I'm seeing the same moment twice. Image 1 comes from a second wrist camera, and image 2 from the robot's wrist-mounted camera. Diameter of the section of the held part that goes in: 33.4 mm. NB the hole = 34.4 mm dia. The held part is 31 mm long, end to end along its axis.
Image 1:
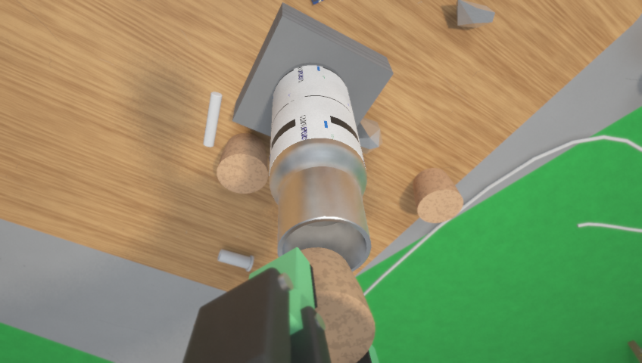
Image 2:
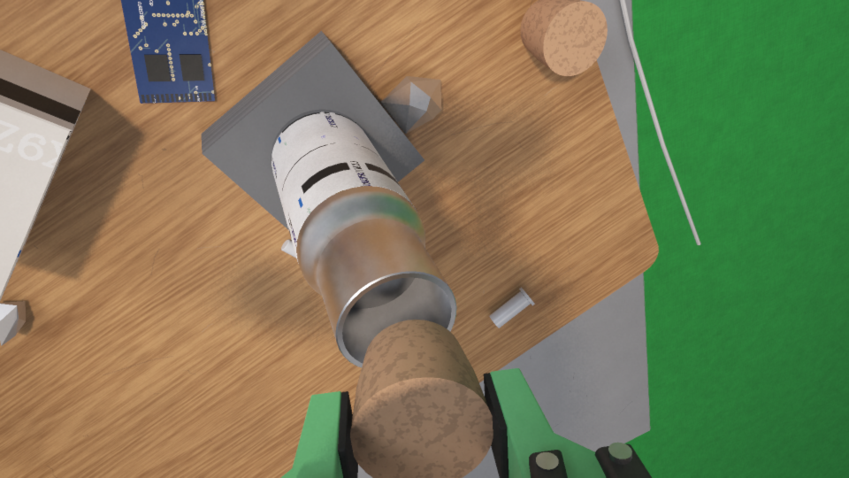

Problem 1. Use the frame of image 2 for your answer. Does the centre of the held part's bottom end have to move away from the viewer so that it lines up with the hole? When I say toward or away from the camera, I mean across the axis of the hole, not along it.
no
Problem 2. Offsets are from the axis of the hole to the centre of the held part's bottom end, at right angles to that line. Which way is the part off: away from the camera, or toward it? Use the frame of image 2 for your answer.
away
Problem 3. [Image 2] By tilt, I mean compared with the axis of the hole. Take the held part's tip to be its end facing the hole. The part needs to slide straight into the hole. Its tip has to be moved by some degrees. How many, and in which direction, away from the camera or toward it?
13 degrees, toward the camera.
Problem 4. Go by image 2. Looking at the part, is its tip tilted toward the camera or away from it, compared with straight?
away
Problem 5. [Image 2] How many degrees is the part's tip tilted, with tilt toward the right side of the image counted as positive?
11°
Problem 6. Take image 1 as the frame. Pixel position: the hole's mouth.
[324, 251]
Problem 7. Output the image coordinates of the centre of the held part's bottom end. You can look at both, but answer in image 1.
[314, 278]
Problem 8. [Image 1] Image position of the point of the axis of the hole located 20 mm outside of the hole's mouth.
[328, 292]
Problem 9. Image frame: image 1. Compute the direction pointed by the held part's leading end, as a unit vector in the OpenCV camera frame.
[-0.09, -0.40, 0.91]
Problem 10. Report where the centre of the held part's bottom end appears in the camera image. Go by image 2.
[413, 361]
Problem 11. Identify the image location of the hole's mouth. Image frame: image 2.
[398, 324]
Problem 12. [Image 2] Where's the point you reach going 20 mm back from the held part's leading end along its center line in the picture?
[419, 407]
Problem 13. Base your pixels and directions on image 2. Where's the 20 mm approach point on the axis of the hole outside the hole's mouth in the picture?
[419, 370]
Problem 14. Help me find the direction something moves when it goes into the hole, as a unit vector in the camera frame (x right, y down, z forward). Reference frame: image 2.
[-0.33, -0.51, 0.79]
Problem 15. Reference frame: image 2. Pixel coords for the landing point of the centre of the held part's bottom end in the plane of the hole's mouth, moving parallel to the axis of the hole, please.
[402, 338]
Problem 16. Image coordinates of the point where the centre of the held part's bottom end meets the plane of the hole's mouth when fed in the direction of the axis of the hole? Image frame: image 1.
[313, 257]
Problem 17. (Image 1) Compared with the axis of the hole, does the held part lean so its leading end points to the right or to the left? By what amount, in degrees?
3° left
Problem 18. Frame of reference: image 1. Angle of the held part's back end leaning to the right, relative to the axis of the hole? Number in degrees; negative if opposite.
+3
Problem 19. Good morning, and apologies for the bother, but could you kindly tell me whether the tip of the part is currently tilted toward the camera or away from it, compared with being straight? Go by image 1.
Away
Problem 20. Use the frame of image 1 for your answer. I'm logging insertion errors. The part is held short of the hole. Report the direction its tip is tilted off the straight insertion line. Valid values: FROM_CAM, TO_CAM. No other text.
FROM_CAM
